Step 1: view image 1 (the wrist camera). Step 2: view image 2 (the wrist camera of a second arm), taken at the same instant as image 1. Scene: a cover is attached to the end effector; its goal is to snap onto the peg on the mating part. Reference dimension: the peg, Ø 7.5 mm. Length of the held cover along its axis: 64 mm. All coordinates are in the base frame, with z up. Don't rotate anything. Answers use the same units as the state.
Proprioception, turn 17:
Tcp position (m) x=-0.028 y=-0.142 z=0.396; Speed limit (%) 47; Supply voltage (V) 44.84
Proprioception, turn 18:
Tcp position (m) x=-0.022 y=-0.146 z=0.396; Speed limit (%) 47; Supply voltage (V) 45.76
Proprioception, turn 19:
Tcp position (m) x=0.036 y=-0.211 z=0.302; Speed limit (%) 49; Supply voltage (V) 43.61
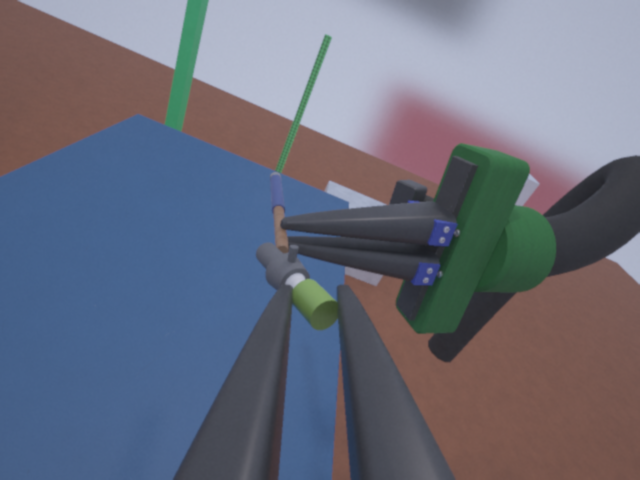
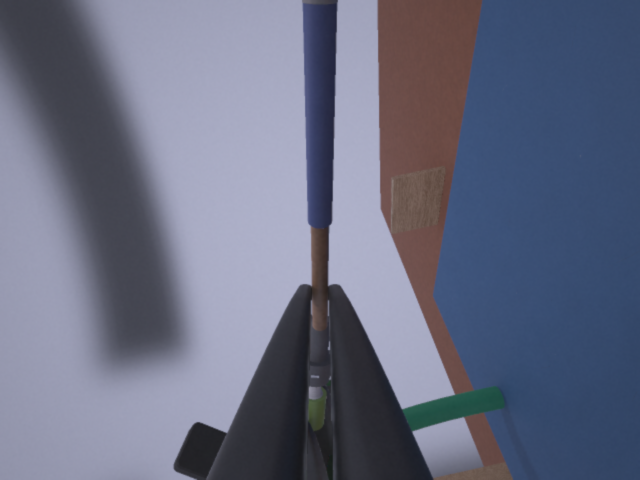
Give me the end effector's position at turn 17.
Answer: x=-0.028 y=-0.142 z=0.396
